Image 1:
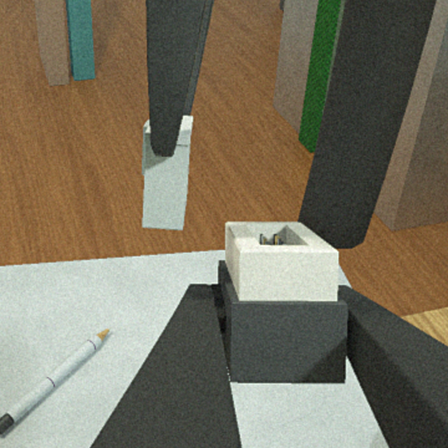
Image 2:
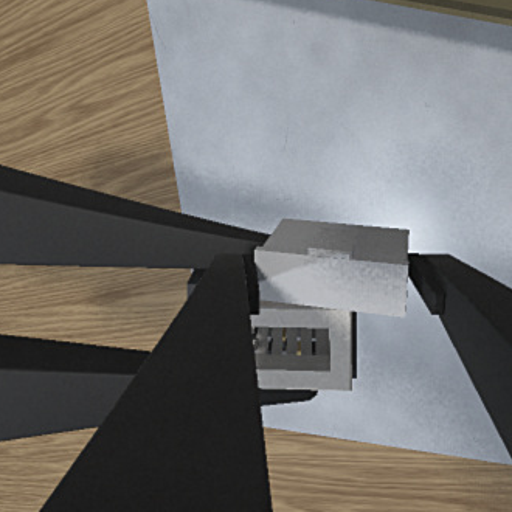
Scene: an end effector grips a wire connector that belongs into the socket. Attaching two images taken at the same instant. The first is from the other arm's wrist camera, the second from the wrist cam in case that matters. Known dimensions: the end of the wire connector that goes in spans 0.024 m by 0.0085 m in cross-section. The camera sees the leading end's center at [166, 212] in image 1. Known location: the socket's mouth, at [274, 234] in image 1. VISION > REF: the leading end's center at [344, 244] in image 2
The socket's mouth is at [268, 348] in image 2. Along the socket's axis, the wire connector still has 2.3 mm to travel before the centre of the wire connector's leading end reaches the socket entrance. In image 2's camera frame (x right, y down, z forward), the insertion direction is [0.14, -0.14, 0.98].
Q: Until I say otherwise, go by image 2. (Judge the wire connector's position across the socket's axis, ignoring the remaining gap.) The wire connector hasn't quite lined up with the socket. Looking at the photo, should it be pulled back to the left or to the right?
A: It should be pulled back to the left.

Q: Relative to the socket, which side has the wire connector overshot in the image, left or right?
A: Right

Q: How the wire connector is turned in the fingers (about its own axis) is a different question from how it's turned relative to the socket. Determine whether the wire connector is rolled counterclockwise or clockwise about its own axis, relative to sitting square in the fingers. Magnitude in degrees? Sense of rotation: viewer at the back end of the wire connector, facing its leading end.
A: 0 degrees

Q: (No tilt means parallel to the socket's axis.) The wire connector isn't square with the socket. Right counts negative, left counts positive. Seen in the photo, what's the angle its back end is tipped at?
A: 10°

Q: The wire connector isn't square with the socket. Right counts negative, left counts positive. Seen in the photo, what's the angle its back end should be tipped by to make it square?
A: -10°

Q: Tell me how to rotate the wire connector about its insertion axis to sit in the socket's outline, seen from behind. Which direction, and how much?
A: Counterclockwise, 3 degrees

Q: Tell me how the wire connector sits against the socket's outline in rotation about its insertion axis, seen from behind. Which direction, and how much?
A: Clockwise, 3 degrees

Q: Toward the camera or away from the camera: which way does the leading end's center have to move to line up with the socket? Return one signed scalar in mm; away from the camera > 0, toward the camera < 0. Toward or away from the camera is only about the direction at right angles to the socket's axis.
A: 22.9

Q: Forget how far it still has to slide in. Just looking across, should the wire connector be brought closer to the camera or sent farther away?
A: farther away

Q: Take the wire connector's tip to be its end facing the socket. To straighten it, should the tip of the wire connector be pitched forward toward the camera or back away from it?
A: The tip should be pitched back away from the camera.

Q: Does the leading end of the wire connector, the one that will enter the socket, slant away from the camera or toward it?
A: toward

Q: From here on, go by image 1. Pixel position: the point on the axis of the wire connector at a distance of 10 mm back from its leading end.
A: [168, 170]

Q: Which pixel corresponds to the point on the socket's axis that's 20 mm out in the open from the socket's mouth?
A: [276, 135]

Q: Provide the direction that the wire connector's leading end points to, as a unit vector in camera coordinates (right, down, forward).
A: [-0.05, 0.96, 0.26]

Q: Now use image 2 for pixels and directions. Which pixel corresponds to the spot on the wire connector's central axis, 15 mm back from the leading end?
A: [333, 271]

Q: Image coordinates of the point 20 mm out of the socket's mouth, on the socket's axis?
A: [262, 394]

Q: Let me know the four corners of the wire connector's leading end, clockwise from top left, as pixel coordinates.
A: [283, 217], [409, 228], [407, 271], [282, 258]

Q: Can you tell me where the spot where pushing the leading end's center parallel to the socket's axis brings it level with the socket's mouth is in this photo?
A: [343, 241]

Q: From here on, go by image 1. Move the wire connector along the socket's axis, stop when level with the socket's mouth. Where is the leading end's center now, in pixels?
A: [166, 222]
